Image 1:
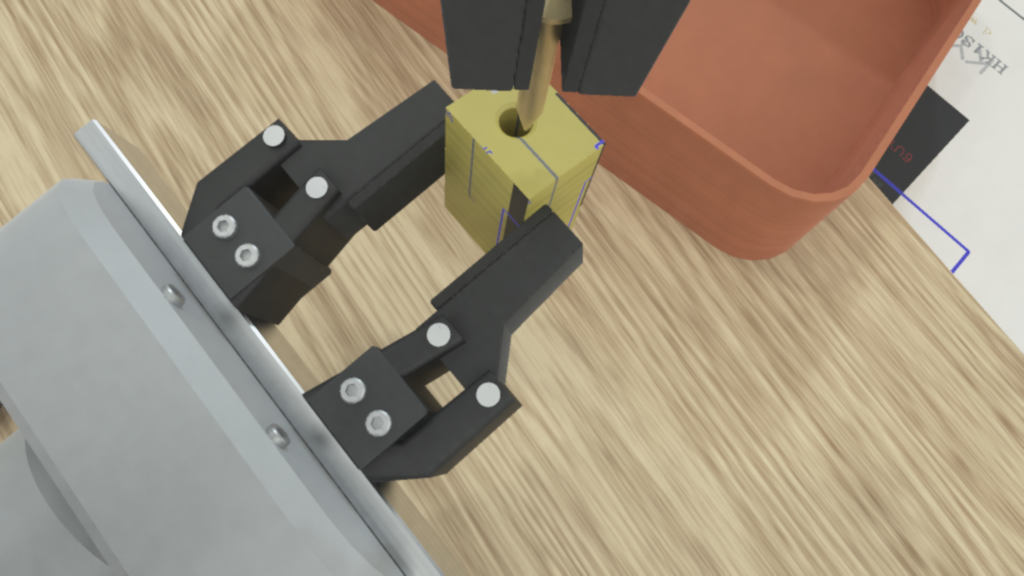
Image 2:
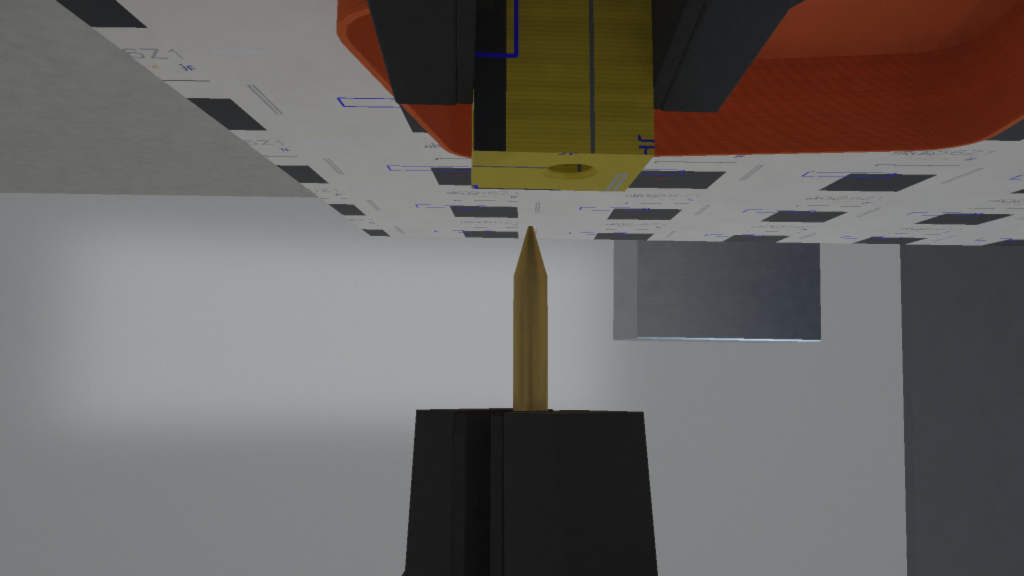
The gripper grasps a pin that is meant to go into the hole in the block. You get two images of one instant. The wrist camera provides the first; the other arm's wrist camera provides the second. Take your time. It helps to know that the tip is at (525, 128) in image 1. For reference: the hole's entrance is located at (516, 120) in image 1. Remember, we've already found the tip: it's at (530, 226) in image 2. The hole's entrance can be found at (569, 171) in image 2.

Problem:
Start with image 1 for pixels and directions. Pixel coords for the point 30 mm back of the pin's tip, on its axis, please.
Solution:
(547, 19)

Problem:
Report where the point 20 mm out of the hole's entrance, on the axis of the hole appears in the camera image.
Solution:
(527, 57)

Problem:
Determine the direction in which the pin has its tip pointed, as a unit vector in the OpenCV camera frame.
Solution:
[-0.09, 0.34, 0.94]

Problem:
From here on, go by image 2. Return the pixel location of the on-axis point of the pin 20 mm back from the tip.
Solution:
(530, 368)

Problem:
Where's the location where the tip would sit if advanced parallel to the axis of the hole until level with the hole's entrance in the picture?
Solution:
(530, 162)

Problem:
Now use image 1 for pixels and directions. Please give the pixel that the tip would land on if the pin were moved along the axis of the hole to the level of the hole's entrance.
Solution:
(520, 154)

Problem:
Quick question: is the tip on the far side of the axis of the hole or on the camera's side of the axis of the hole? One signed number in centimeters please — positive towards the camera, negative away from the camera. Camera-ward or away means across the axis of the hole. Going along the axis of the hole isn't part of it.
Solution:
+0.7

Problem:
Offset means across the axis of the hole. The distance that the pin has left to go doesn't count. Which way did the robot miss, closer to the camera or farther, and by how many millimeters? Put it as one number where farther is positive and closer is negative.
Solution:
-7 mm

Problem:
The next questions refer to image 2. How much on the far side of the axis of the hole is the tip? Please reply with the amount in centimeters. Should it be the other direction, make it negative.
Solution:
-0.5

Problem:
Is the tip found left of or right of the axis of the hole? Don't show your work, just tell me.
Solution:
Left

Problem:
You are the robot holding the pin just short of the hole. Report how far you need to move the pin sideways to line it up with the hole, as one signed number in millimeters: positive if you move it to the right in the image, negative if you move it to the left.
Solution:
+6 mm
